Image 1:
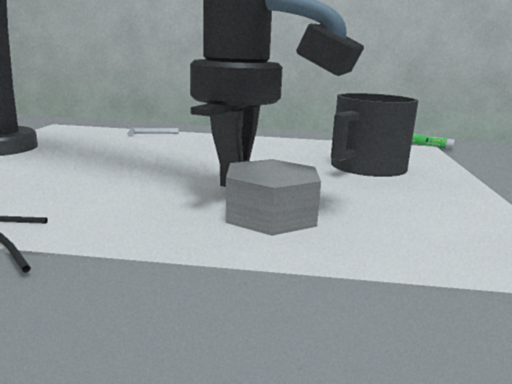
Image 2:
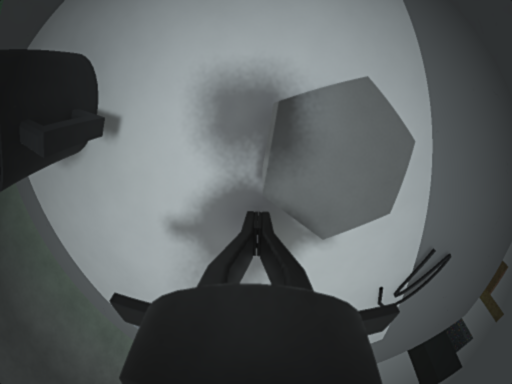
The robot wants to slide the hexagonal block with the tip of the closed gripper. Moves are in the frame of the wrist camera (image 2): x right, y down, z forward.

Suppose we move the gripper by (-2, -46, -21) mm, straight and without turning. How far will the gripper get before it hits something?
About 19 mm
